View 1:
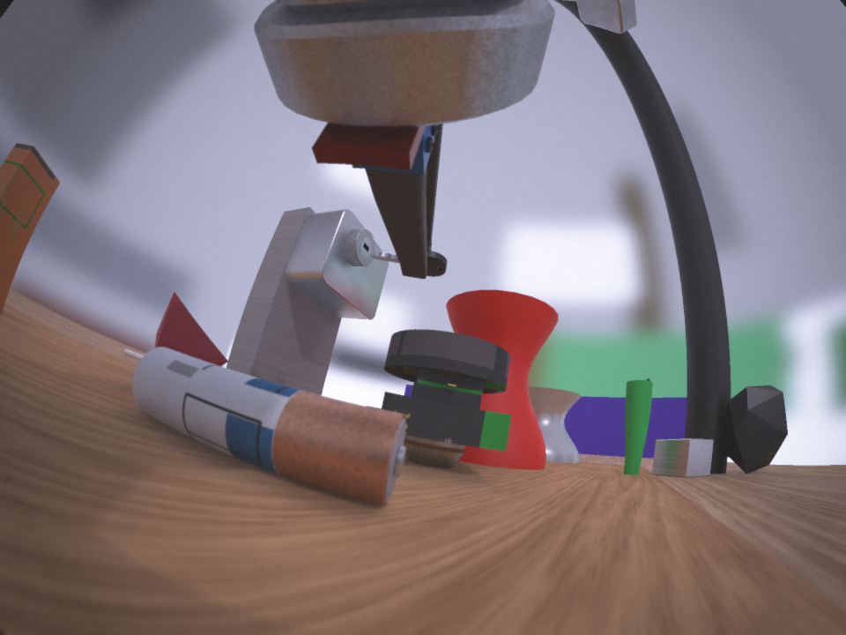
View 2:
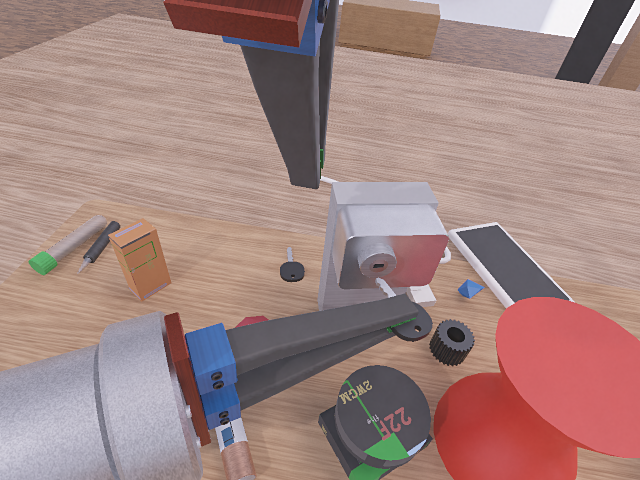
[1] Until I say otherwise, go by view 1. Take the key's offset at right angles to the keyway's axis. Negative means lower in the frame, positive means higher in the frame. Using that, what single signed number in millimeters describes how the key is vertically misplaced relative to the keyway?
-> -4.2 mm
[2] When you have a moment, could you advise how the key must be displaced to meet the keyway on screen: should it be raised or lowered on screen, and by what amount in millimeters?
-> Raised, 4.2 mm
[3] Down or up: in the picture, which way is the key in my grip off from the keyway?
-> down
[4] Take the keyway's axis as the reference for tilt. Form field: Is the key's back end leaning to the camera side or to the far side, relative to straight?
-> The back end leans 17° to the far side.
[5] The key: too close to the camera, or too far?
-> Too close
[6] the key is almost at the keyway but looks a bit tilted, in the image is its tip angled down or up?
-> its tip is angled up.
